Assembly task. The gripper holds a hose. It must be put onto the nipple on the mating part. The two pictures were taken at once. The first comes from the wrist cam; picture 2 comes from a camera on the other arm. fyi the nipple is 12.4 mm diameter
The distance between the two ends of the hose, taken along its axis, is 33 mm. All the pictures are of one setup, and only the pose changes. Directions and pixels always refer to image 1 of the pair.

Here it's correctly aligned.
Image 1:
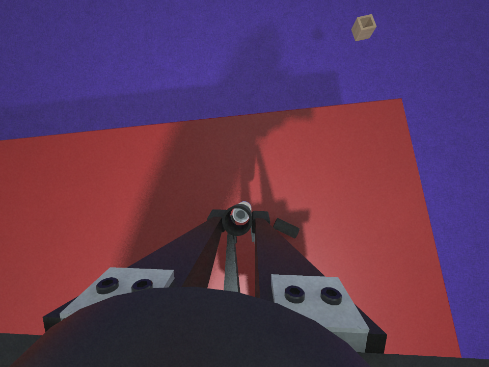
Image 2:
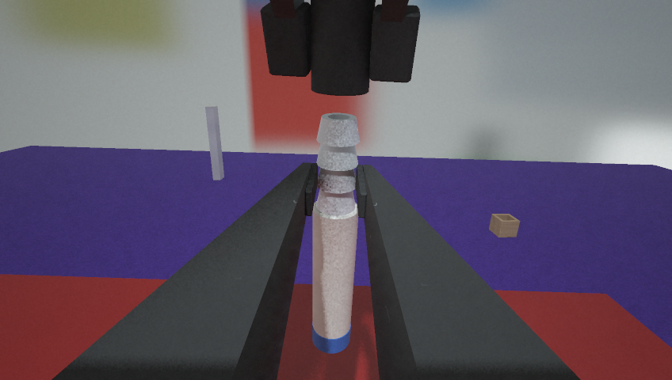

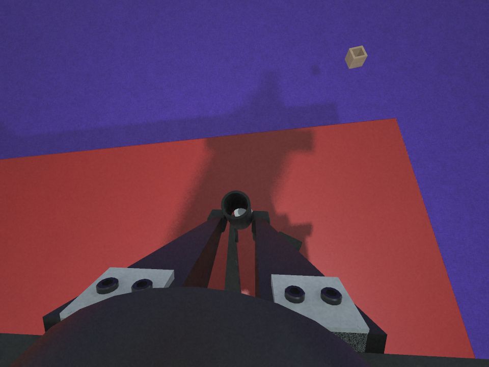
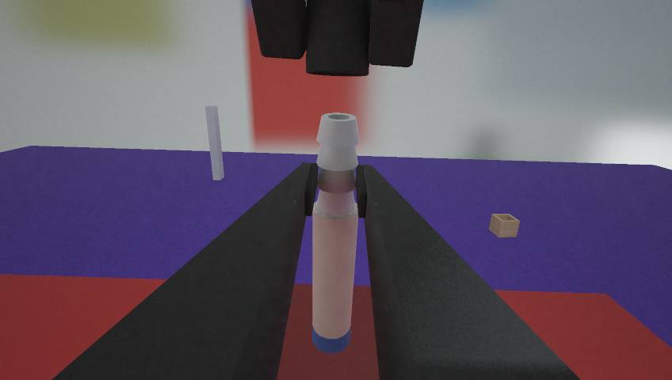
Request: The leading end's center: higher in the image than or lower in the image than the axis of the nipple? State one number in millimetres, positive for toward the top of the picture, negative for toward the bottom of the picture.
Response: -4.9
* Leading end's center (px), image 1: x=240, y=217
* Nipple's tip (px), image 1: x=242, y=211

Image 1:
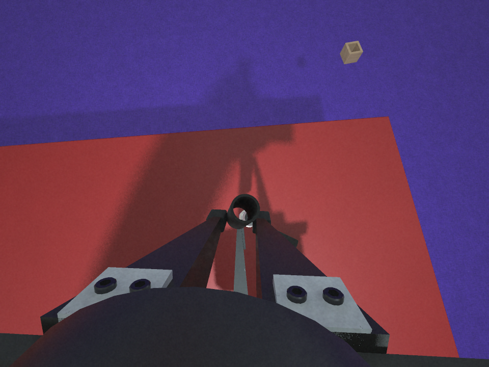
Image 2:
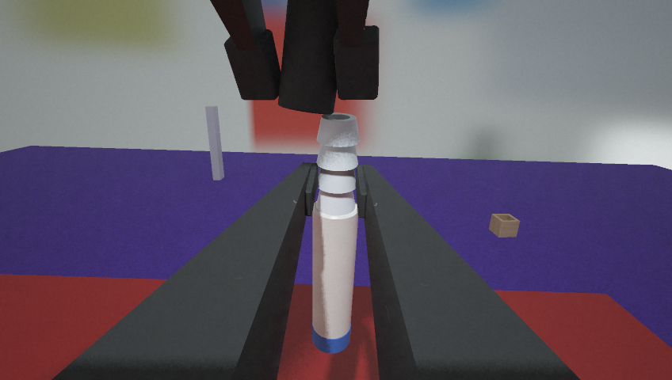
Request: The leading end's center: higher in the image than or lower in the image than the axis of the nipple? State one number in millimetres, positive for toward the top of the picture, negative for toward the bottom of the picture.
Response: 0.3
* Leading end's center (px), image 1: x=237, y=217
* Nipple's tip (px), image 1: x=252, y=217

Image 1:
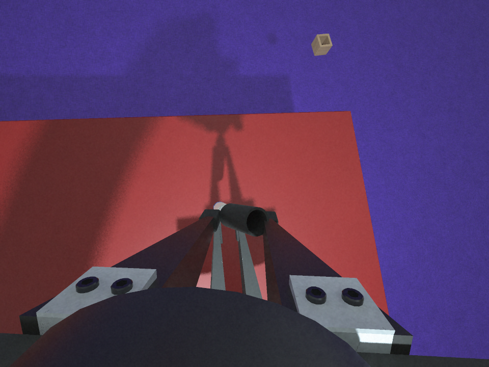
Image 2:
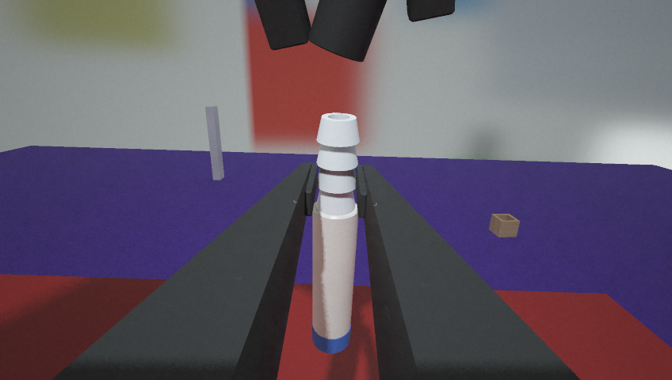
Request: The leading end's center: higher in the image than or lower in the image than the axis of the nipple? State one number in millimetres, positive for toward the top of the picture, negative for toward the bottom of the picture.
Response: 2.5
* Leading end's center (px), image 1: x=230, y=215
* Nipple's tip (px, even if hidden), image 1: x=229, y=216
